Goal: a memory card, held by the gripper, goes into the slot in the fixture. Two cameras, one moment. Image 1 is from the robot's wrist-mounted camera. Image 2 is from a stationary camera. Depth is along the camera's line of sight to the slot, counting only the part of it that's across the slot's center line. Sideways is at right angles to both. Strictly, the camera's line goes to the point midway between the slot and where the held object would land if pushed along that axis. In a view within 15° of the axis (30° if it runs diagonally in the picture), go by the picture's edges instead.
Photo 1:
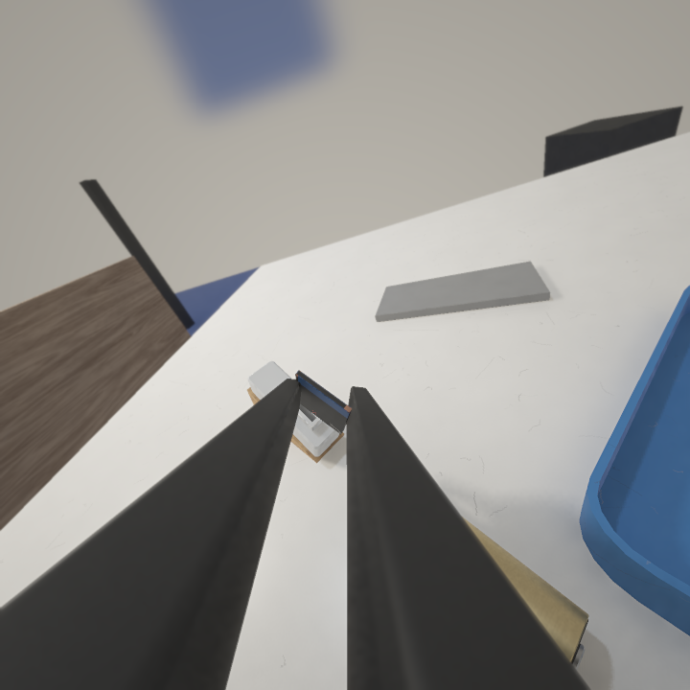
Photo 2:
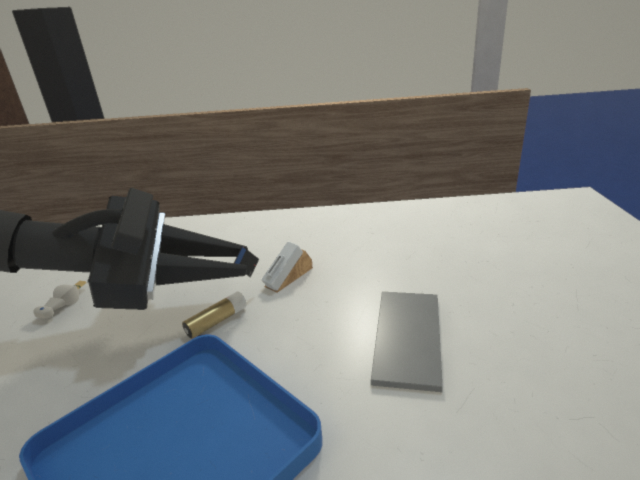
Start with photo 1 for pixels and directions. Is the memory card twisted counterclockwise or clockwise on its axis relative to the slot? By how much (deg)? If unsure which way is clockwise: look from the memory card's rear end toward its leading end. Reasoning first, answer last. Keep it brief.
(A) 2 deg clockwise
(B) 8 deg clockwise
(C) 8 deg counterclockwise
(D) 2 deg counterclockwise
Across its leading end, its midline runs from (299, 401) to (342, 432)
Matched to the slot, that would run from (302, 398) to (339, 435)
So it's rolled about 8° counterclockwise
=> C
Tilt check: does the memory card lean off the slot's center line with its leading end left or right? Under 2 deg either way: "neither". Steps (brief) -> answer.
Leading end at (320, 416)
30 mm back along its center line: (323, 392)
If it were straight, that would be at (320, 384)
The difference has a component of 1.8 px right
At about 2.78 px/mm, that's 1.8 / 2.78 = 0.6 mm
Its rear end leans asin(0.6 / 30) = 1° that way, so its leading end points left
=> neither
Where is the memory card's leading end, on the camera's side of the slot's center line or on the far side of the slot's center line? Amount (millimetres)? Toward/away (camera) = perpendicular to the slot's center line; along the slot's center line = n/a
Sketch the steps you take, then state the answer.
Photo 1: leading end at (320, 416), slot at (298, 404)
Photo 2: leading end at (254, 268), slot at (274, 264)
Let g be the gap along the axis, d the offset away from photo 1's camera, and s the offset to the right in photo 1
s ≈ 10.1 mm
In photo 1 it looks -7.1 mm out along the axis: 0.42 g + 0.9 d - 0.07 s = -7.1
In photo 2 it looks 12.1 mm out along the axis: 0.68 g - 0.24 d - 0.69 s = 12.1
Solving: g = 21.9 mm, d = -17.3 mm
=> Camera's side, 17.3 mm
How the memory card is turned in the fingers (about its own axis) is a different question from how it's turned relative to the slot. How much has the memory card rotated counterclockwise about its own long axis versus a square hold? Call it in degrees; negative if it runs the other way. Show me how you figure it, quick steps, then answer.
Across its leading end, its midline runs from (299, 401) to (342, 432)
Square in the fingers, that would run from (293, 413) to (347, 419)
So it's rolled about 31° clockwise
=> -31
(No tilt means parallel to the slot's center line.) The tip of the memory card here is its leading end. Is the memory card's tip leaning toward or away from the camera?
It's leaning away from the camera.
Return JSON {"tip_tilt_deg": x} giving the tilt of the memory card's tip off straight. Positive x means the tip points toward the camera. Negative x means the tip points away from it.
{"tip_tilt_deg": -7}
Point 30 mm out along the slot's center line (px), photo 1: (294, 376)
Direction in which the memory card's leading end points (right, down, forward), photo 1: [-0.11, 0.50, 0.86]
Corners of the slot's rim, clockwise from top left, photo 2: (279, 255), (281, 256), (269, 273), (267, 272)
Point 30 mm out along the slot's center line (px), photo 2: (262, 251)
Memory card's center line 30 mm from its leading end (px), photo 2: (238, 256)
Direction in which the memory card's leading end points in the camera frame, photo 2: [0.46, 0.49, 0.74]
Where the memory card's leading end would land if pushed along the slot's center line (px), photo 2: (263, 277)
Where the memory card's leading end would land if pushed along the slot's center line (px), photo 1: (320, 433)
